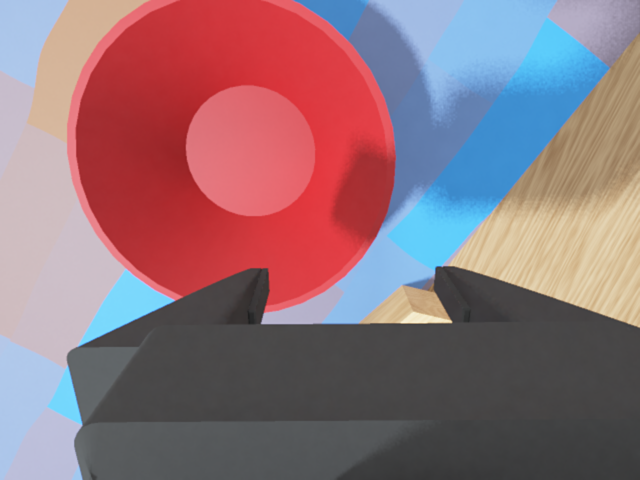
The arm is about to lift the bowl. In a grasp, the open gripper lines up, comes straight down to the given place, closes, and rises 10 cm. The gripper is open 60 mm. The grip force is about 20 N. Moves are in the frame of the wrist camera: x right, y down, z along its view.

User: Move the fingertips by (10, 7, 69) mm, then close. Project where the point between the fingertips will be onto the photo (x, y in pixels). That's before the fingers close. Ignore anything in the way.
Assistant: (361, 280)

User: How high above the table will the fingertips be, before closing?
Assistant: 25 mm

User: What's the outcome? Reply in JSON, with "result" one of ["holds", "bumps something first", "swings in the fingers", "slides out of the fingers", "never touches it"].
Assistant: {"result": "bumps something first"}
